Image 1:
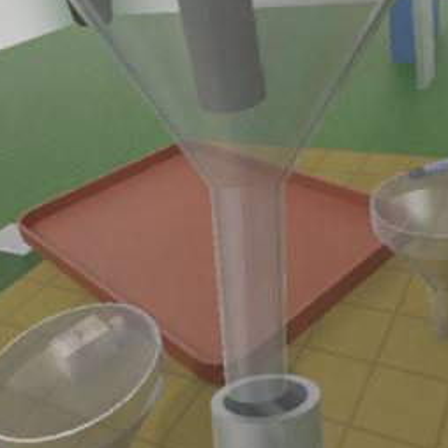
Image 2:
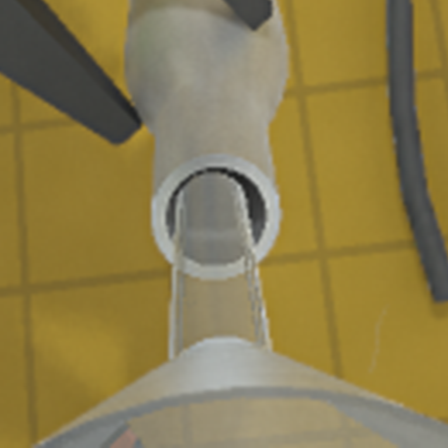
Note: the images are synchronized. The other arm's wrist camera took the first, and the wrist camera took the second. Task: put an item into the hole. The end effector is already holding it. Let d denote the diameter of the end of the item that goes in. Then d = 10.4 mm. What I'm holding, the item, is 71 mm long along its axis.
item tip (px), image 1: [256, 390]
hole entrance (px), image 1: [265, 396]
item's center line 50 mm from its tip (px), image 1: [240, 34]
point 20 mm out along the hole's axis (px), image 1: [253, 257]
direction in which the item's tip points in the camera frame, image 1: [0.05, 1.00, -0.04]
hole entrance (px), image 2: [216, 216]
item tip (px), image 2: [211, 205]
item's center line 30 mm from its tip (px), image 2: [222, 400]
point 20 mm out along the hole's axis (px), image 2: [223, 323]
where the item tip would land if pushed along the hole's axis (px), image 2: [210, 196]
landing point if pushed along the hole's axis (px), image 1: [257, 404]

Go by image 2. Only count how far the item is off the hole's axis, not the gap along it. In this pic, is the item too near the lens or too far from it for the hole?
Too near

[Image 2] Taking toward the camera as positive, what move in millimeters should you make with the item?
-3 mm

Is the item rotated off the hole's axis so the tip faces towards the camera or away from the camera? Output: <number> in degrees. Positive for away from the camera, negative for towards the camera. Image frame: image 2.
-4

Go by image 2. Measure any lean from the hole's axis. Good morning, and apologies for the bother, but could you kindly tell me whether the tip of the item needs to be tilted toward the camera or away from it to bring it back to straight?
Away

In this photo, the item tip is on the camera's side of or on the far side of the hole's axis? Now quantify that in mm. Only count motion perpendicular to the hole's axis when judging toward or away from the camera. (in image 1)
camera's side, 2 mm

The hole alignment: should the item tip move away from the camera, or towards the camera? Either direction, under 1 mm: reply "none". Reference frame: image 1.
away
